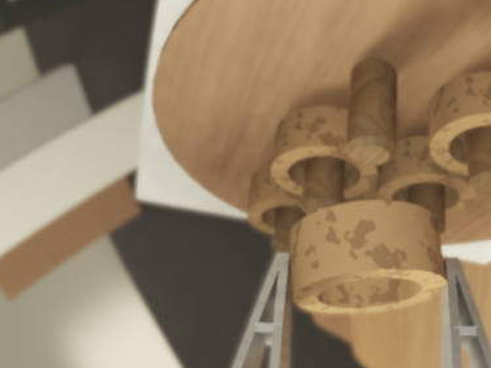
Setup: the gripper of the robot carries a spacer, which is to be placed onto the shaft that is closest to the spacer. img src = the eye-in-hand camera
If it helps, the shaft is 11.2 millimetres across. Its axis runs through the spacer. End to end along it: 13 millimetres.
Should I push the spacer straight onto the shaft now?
Not yet. Tilt the spacer's rear end 7° left, pivoting on its leading end. Then guide it straight on.
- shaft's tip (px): [370, 155]
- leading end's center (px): [363, 231]
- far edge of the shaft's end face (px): [370, 165]
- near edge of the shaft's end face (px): [371, 145]
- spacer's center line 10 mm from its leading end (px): [368, 279]
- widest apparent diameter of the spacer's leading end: 149 px
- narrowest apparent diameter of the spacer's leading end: 56 px
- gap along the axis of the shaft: 19.1 mm
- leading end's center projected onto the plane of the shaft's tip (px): [366, 150]
